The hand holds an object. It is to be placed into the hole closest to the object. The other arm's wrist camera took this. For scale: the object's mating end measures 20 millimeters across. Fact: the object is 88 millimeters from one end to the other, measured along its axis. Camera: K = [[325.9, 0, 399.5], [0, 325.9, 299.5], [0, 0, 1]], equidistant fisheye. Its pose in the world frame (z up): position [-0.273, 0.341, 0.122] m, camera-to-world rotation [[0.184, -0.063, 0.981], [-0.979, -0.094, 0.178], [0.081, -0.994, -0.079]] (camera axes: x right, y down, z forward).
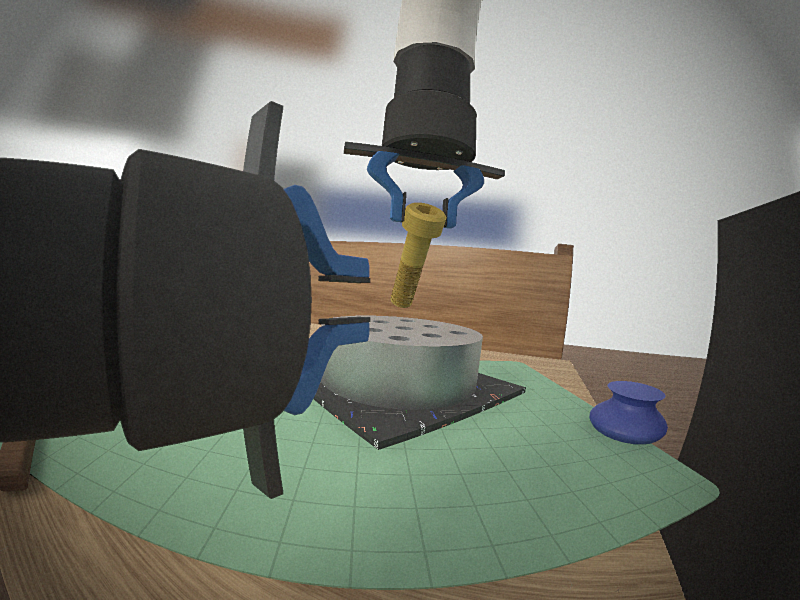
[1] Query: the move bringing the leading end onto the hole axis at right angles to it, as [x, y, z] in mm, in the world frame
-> [4.7, -0.5, 0.0]

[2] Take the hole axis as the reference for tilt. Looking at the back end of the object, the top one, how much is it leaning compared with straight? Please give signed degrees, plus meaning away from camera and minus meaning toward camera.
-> -33.2°

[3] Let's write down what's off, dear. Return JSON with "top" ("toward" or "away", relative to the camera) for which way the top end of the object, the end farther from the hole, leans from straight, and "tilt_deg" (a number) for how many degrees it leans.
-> {"top": "toward", "tilt_deg": 33.2}

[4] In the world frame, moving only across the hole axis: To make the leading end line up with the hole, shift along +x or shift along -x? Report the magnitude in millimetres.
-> Can't tell exactly from this view: somewhere between 1.0 mm +x and 16.0 mm +x. A closer look or another angle would help.

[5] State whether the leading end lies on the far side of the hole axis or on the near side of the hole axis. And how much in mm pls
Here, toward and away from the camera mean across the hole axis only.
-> Can't tell exactly from this view: somewhere between 10.0 mm to the near side and 9.0 mm to the far side. A closer look or another angle would help.

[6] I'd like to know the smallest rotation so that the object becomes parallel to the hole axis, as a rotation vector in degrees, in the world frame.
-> [-15, 31, 0]

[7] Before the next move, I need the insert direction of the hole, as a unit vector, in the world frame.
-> [0.00, 0.00, -1.00]
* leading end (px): (401, 301)
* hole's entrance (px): (399, 338)
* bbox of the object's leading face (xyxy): [391, 294, 411, 307]
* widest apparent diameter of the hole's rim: 23 px
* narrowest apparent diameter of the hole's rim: 4 px
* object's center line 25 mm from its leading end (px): (407, 278)
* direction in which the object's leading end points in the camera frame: [-0.21, 0.77, 0.61]

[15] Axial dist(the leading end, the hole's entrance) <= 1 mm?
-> no
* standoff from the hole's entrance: 34.2 mm
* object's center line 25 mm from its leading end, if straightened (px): (403, 272)
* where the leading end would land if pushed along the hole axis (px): (398, 339)
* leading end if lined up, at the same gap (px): (402, 300)
